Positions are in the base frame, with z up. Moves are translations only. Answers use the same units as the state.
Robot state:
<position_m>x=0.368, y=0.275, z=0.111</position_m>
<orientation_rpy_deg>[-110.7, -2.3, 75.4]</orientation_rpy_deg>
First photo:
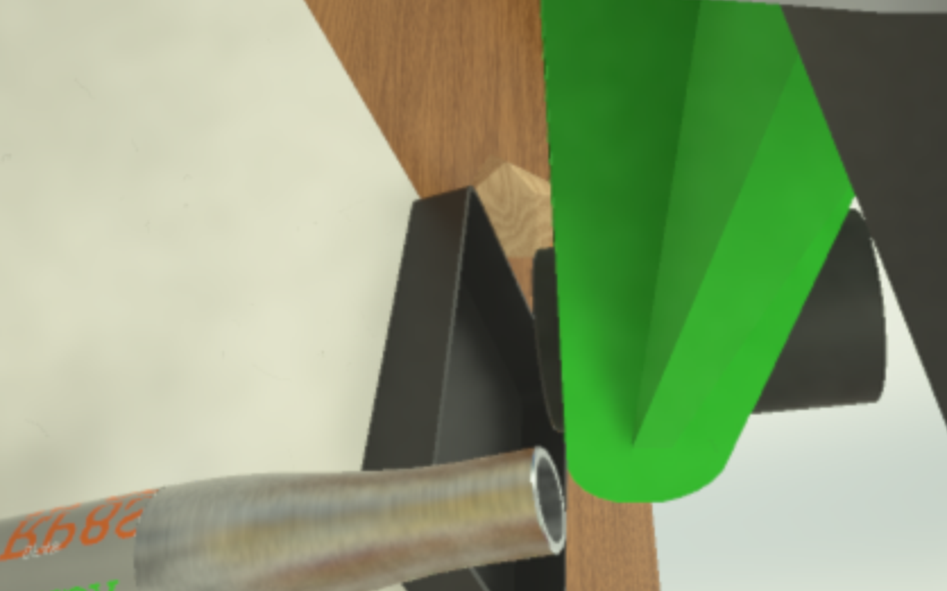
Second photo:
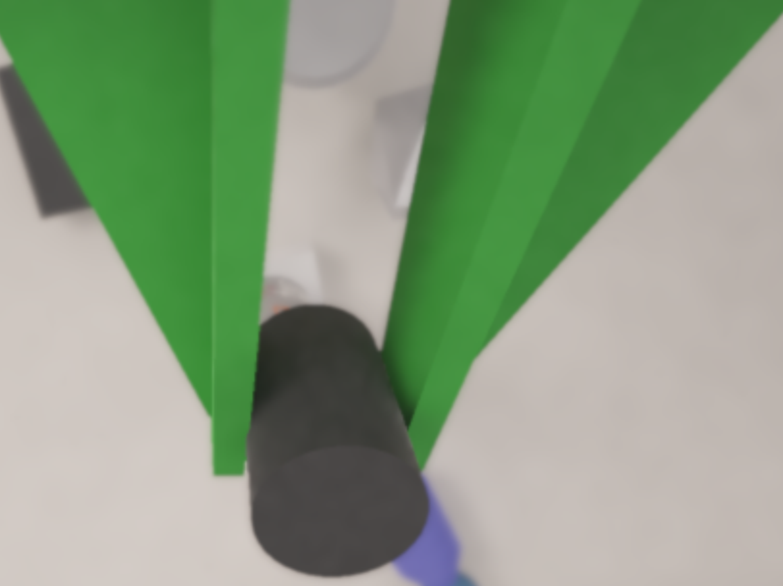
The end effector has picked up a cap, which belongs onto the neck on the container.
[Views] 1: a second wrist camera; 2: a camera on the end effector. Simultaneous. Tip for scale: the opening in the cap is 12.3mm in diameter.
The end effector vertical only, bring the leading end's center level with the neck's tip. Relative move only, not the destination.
x=0.000, y=0.000, z=-0.009
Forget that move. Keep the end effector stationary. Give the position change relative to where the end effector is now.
x=0.000, y=0.000, z=0.000
